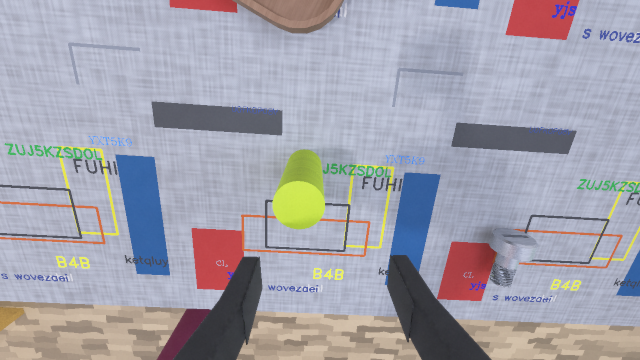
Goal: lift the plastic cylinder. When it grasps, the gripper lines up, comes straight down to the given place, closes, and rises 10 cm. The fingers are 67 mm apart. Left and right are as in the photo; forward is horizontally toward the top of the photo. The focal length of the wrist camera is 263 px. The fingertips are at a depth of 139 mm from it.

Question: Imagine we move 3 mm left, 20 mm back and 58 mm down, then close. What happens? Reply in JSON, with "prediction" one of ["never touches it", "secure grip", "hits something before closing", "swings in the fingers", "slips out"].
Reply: {"prediction": "never touches it"}

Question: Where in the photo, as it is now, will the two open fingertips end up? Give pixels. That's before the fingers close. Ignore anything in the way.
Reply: (274, 244) and (362, 243)

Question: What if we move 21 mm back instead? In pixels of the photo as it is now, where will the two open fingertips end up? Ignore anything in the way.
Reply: (263, 304) and (385, 302)

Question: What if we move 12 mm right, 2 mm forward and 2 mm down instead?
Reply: (284, 267) and (410, 266)

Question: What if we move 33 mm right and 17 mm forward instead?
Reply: (323, 243) and (455, 242)

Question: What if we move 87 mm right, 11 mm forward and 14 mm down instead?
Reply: (417, 238) and (534, 237)

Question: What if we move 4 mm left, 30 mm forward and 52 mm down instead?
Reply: (267, 185) and (365, 185)

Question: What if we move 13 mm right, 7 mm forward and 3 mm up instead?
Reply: (285, 265) and (417, 263)
